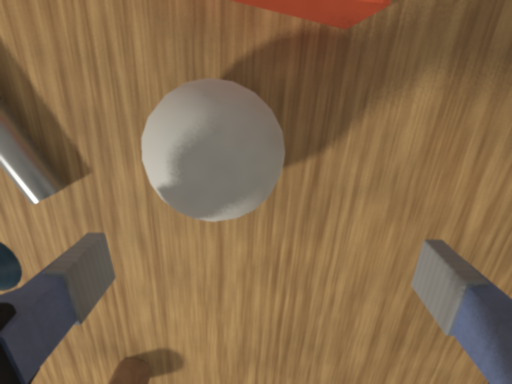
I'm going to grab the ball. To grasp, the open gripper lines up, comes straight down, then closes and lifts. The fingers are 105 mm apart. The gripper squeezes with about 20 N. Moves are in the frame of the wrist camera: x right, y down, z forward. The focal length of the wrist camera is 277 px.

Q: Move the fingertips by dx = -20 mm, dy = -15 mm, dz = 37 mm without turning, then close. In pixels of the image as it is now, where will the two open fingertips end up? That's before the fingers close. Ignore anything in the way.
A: (109, 207) and (328, 211)

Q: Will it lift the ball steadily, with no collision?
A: No.

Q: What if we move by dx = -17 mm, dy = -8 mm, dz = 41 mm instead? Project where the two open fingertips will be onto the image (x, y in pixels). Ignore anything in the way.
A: (121, 221) and (333, 225)
